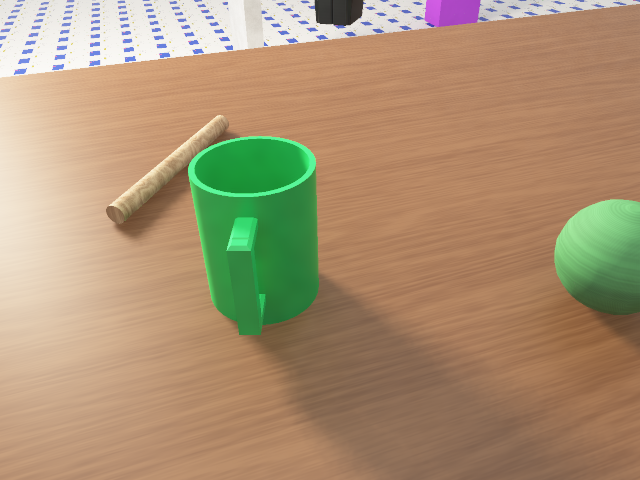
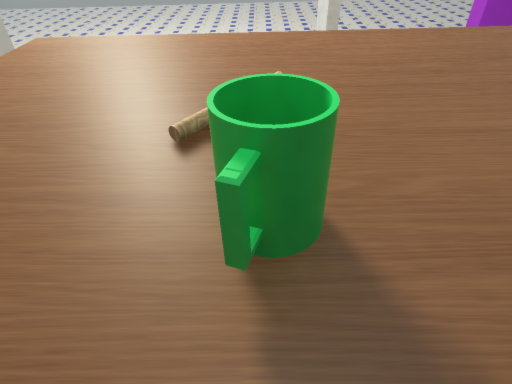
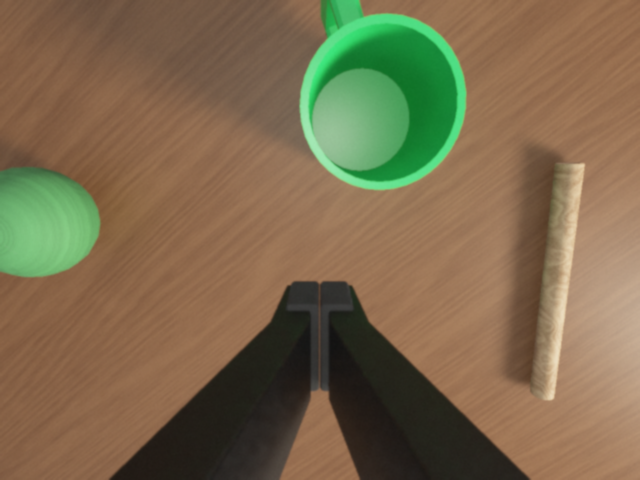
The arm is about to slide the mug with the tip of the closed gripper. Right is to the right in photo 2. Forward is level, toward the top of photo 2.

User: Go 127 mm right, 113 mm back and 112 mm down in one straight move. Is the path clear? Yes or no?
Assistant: No
